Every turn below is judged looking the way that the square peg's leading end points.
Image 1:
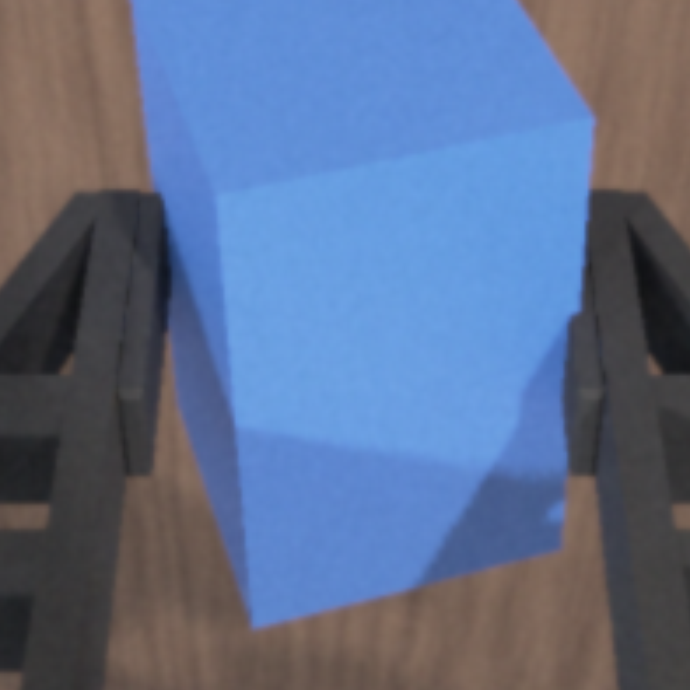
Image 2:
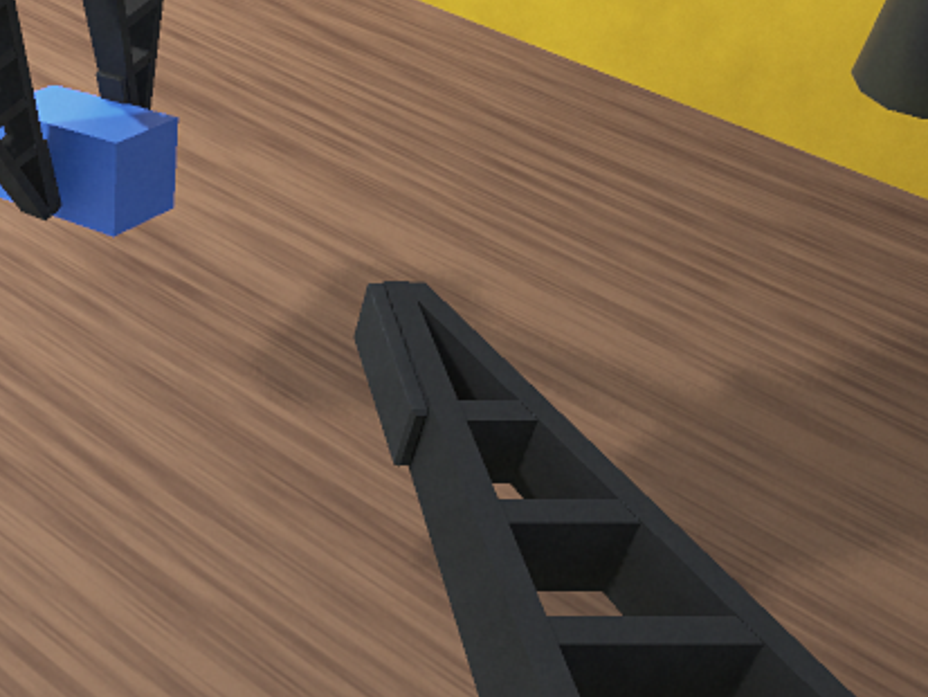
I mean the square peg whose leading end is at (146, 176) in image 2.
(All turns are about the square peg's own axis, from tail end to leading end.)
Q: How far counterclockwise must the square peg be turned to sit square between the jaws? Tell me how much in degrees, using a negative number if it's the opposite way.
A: -17

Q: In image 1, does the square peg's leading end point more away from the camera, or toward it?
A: Away
